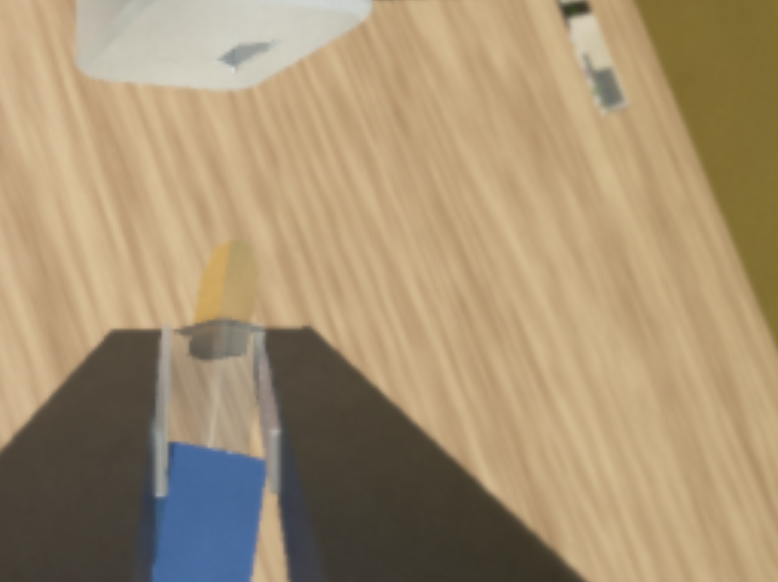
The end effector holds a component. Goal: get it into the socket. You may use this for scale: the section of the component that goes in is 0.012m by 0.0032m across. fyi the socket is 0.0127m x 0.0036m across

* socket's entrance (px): [241, 55]
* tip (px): [230, 244]
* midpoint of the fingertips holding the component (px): [211, 349]
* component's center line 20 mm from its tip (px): [203, 410]
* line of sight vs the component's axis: 75°
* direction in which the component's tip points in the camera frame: [0.16, -0.93, 0.32]
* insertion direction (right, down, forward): [-0.01, -0.99, 0.16]
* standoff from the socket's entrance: 22.6 mm
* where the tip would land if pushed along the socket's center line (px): [227, 65]
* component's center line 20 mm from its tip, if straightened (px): [233, 413]
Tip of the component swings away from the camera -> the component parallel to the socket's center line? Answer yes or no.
no
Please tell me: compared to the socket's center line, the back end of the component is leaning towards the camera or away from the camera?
towards
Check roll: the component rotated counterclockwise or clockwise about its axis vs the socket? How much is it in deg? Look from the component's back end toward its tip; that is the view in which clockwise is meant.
2° clockwise
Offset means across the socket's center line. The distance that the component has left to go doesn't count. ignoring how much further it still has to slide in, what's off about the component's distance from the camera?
it's too far
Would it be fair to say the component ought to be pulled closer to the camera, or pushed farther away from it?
pulled
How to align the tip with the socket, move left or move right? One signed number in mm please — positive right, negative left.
1.8
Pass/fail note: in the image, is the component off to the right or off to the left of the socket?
Off to the left
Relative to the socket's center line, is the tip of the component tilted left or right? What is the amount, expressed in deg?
10° right
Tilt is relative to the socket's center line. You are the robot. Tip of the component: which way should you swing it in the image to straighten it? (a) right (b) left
b
